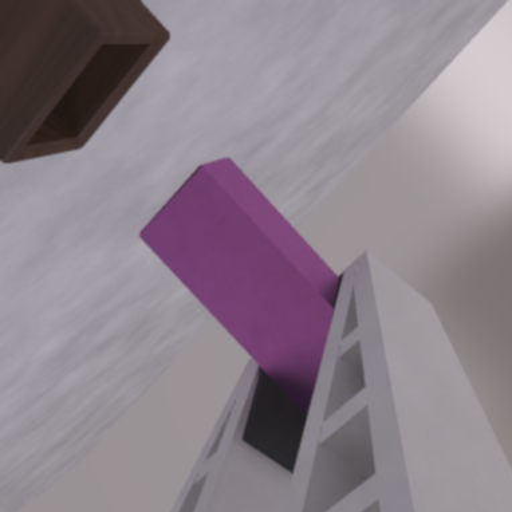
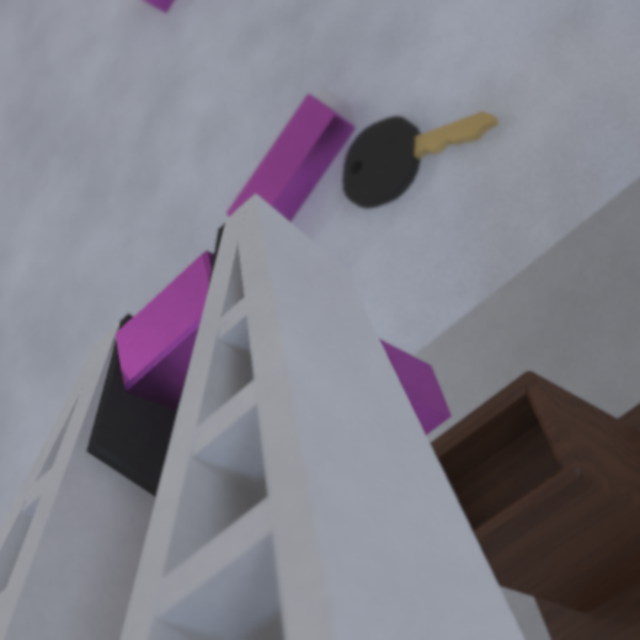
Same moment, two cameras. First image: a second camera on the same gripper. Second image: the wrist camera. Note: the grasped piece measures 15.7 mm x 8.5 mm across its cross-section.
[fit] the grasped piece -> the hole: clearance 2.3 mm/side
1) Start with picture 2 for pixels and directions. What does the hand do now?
It's lined up and straight, so slide it straight in.

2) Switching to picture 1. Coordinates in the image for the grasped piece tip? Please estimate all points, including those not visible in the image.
(182, 194)

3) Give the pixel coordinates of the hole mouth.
(90, 98)

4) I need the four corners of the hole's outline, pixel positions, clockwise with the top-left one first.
(102, 49), (154, 47), (80, 140), (23, 151)

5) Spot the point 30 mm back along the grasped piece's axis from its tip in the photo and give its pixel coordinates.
(318, 342)

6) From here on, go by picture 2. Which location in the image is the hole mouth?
(484, 467)

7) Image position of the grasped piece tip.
(399, 424)

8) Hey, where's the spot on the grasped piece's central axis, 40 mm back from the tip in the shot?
(168, 322)

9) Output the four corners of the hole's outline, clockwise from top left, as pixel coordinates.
(418, 468), (522, 391), (557, 467), (445, 544)

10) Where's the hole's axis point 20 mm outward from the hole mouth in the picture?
(395, 429)

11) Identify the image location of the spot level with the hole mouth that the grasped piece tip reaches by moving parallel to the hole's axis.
(482, 461)

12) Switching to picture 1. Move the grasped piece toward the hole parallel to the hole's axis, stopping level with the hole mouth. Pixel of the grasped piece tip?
(94, 98)
